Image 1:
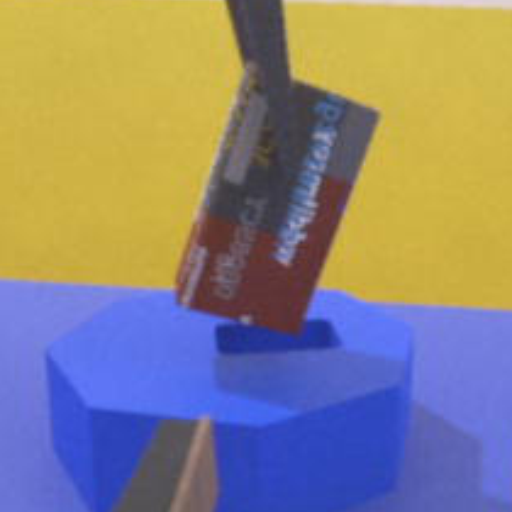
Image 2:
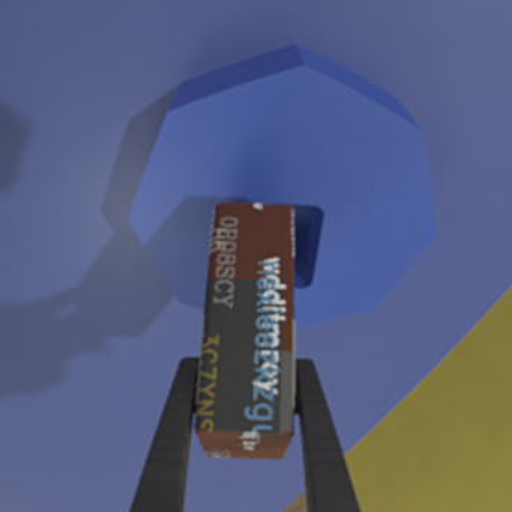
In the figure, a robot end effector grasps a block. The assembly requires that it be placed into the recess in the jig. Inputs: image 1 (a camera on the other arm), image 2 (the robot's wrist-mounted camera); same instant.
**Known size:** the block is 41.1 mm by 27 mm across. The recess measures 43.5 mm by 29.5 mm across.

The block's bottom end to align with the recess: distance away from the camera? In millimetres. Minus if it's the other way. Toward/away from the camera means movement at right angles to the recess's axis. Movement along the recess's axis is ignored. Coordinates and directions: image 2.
+17
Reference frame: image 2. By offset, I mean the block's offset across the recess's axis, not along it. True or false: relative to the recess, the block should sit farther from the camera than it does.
True
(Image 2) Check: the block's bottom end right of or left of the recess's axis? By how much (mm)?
12 mm left
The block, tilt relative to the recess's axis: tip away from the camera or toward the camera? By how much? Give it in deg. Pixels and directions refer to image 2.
19° toward
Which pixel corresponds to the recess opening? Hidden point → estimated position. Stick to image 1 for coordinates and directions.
[277, 335]
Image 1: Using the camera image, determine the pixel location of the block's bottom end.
[235, 307]
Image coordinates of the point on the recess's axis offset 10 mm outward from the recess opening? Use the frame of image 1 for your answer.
[277, 309]
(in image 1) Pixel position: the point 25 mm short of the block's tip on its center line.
[259, 237]
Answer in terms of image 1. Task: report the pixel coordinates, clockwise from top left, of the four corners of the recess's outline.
[213, 323], [329, 318], [345, 348], [217, 355]
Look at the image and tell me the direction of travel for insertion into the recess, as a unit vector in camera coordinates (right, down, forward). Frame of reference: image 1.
[-0.04, 0.97, 0.26]
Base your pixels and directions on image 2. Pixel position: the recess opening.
[283, 248]
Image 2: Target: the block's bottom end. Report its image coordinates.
[253, 238]
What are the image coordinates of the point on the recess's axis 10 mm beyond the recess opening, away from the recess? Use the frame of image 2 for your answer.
[284, 263]
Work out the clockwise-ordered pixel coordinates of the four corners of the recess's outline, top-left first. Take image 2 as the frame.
[250, 201], [325, 206], [311, 289], [245, 286]
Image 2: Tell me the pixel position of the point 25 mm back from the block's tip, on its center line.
[250, 297]
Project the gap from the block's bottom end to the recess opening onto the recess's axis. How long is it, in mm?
16 mm
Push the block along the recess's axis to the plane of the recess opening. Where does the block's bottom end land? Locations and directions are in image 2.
[253, 215]
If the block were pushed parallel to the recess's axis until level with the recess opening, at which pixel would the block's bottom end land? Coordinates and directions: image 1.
[235, 353]
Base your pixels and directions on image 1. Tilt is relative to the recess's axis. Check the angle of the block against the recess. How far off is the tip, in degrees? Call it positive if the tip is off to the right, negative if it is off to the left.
-19°
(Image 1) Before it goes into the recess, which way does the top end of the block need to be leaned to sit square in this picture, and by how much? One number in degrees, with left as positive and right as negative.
19°
